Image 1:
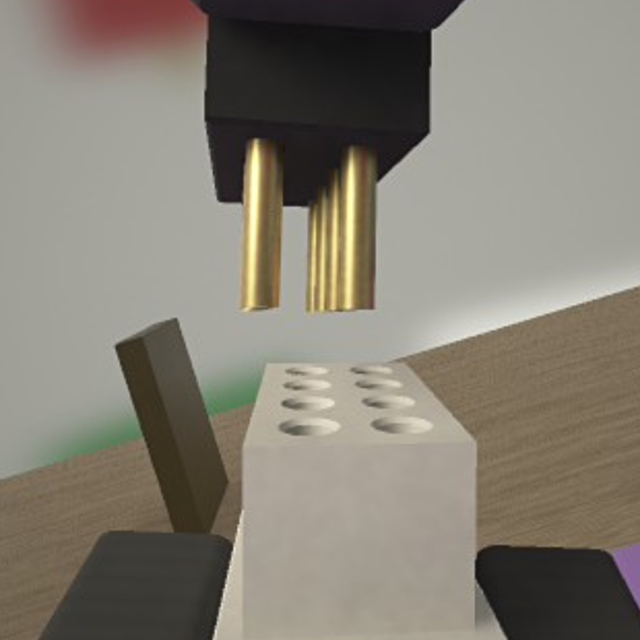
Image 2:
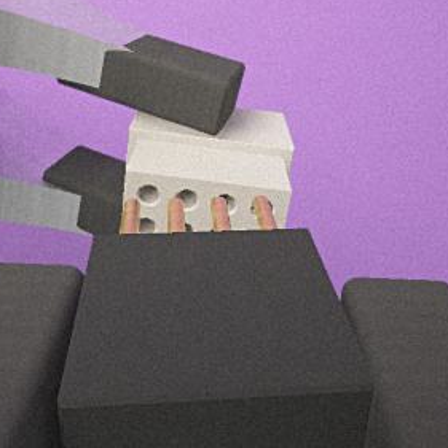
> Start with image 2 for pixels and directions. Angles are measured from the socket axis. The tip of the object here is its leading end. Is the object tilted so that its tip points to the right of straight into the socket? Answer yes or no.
no
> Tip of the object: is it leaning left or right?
Left.
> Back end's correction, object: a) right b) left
b
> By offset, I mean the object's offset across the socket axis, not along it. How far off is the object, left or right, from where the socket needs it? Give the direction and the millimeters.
1 mm left
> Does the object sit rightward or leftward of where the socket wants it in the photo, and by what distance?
Leftward, 1 mm
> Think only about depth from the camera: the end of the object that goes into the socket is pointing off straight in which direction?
Toward the camera
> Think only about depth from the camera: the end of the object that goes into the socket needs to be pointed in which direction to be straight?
Away from the camera
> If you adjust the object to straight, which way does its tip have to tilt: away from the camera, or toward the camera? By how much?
Away from the camera, 1.8 degrees
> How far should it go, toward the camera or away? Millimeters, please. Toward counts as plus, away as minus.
-3 mm
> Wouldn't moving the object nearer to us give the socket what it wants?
No
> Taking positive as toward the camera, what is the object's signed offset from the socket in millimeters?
+3 mm
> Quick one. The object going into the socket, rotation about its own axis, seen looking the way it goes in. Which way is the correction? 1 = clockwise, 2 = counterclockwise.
1
